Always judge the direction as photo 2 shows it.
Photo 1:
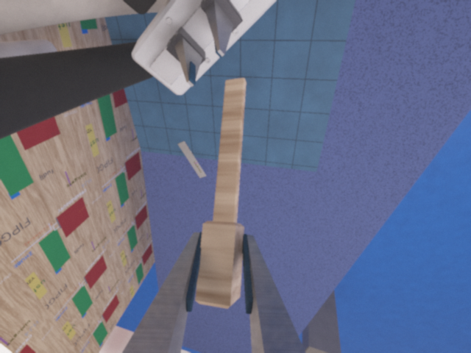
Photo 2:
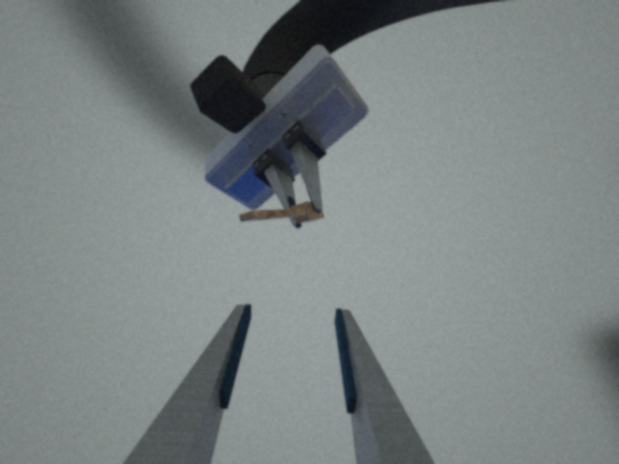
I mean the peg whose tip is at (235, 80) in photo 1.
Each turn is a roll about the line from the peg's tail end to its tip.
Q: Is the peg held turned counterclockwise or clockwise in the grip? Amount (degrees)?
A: clockwise, 19°

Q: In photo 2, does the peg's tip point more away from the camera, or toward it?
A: toward

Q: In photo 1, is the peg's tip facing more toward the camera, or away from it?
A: away
